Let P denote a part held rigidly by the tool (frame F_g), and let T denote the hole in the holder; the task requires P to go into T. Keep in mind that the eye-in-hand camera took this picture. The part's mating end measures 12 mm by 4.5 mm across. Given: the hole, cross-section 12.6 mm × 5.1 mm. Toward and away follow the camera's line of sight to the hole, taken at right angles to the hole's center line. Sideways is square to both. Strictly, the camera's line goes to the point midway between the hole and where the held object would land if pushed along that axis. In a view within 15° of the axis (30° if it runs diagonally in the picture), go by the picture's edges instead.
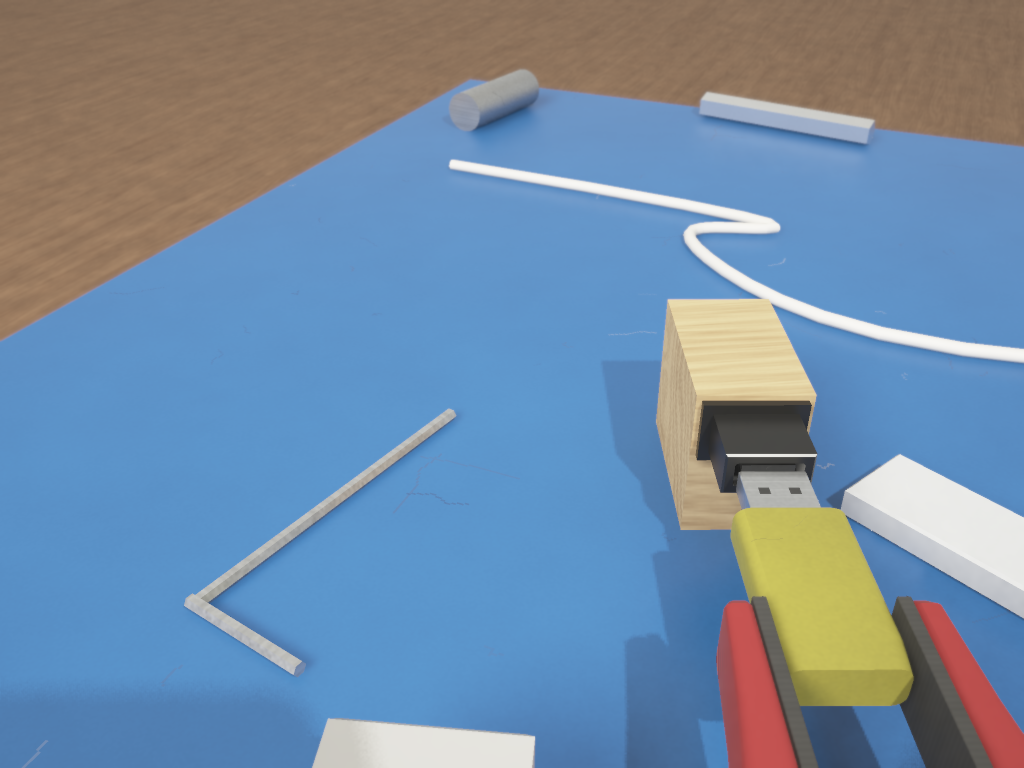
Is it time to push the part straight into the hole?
Yes. It's lined up and straight, so slide it straight in.
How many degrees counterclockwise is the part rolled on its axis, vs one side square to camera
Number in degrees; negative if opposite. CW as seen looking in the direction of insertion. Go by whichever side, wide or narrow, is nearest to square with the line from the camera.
-24
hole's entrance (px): (768, 474)
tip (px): (770, 480)
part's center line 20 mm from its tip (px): (798, 557)
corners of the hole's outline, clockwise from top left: (735, 463), (806, 463), (801, 485), (732, 486)
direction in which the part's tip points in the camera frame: [0.00, -0.53, 0.85]
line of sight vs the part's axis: 40°
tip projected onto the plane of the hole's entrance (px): (768, 475)
